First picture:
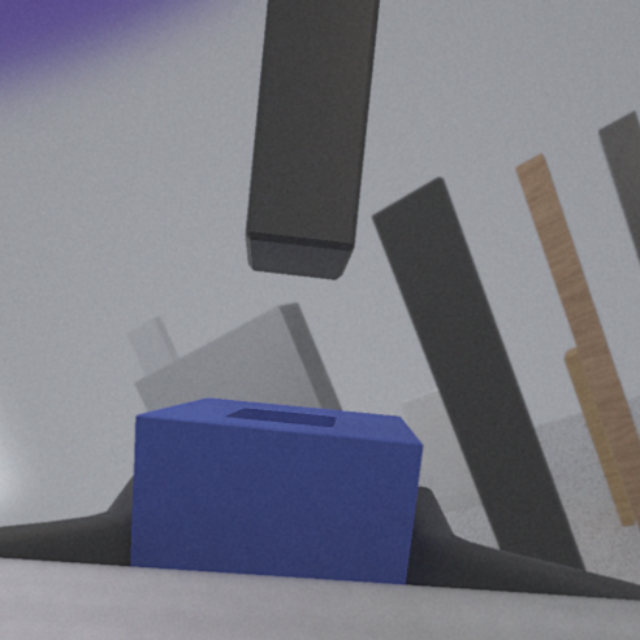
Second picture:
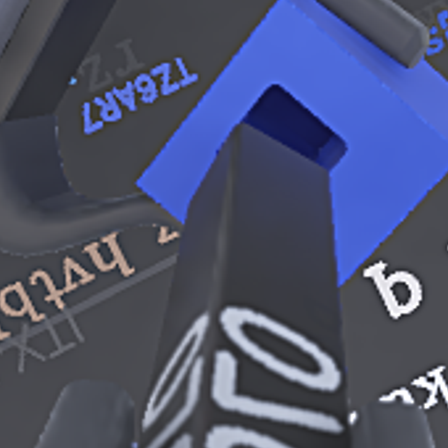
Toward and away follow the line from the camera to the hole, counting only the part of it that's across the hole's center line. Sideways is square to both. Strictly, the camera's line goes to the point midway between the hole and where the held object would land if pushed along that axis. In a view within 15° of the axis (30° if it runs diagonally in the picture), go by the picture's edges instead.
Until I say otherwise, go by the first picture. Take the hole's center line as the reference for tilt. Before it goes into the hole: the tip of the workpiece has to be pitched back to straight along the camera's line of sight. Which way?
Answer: Away from the lens

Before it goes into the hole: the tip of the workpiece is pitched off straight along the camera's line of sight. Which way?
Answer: Toward the lens
